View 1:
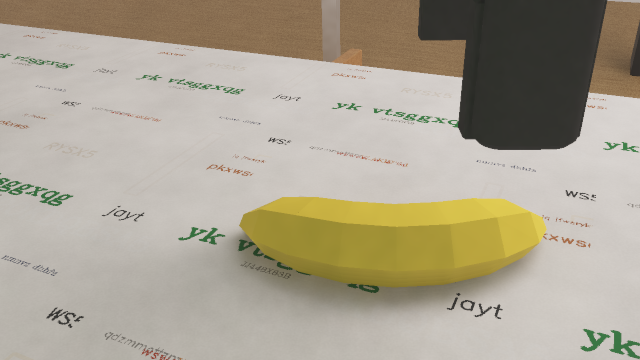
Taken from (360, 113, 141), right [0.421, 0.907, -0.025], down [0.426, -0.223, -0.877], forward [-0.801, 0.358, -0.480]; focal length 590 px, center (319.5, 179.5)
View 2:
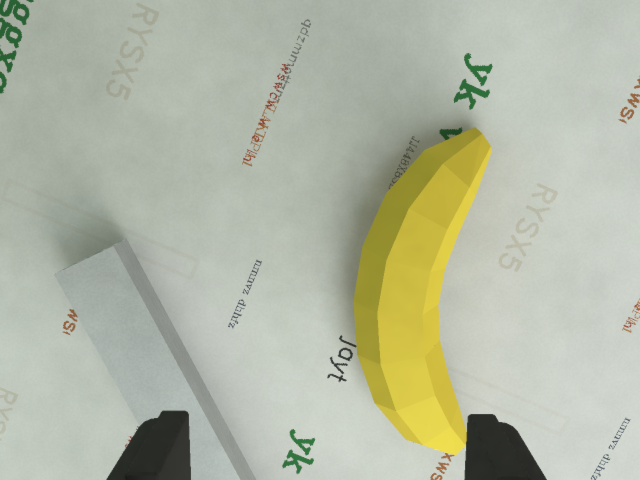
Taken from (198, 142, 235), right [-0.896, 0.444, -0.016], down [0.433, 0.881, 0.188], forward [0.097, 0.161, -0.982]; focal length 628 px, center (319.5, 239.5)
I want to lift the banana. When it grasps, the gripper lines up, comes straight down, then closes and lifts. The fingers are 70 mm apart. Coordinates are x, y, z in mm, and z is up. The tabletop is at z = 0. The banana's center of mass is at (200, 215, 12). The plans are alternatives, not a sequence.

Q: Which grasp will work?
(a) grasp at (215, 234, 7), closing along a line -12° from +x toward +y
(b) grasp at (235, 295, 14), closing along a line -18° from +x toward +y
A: (a)

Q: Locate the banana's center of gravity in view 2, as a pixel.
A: (413, 302)
